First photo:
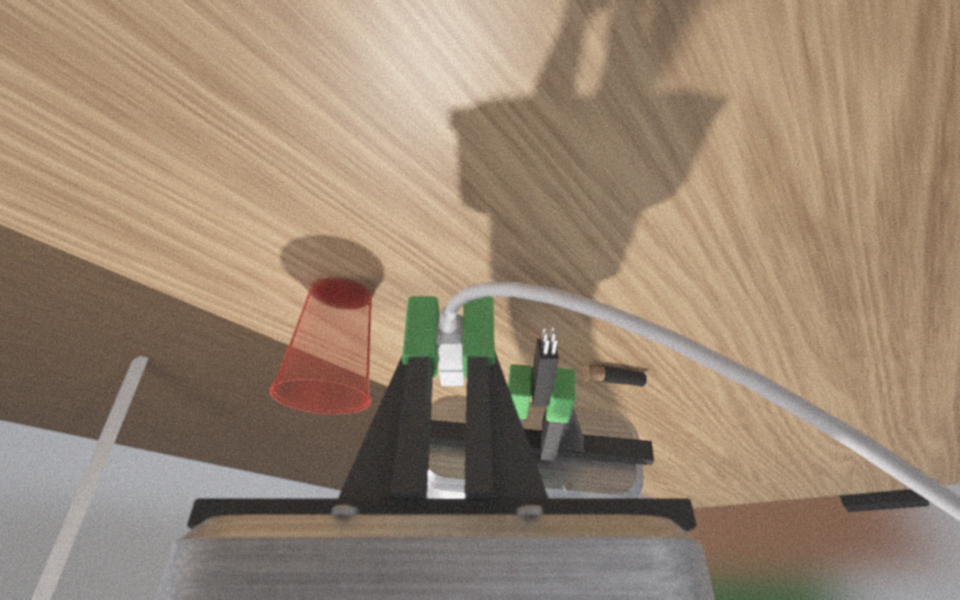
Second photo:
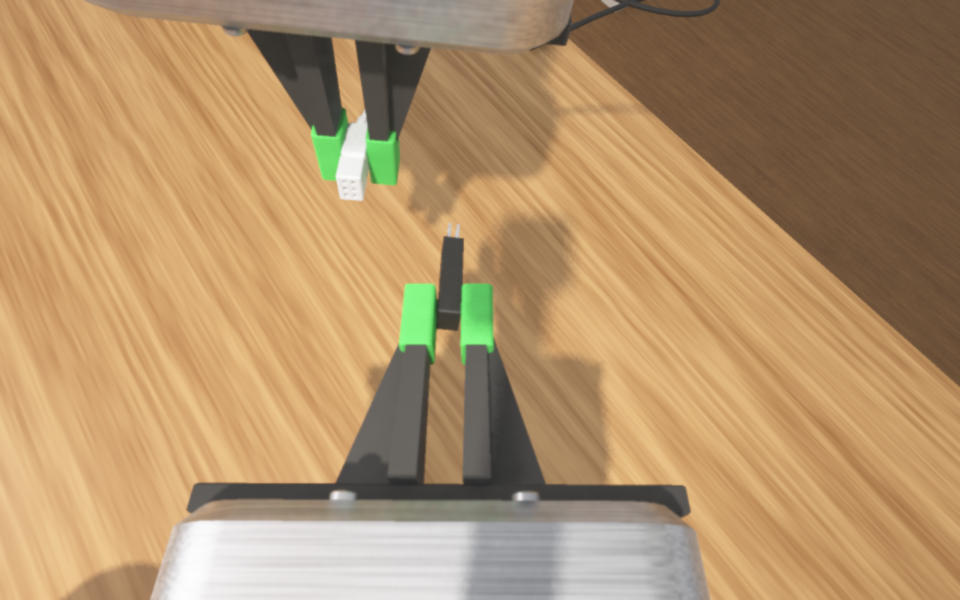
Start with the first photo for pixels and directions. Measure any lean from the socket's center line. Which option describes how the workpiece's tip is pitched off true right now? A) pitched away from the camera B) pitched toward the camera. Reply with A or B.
A
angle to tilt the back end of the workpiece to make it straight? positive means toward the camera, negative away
-7°
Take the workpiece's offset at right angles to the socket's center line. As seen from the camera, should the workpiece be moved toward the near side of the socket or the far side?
near
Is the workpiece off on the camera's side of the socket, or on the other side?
the other side
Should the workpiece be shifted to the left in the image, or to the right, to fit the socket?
It should be shifted to the left.
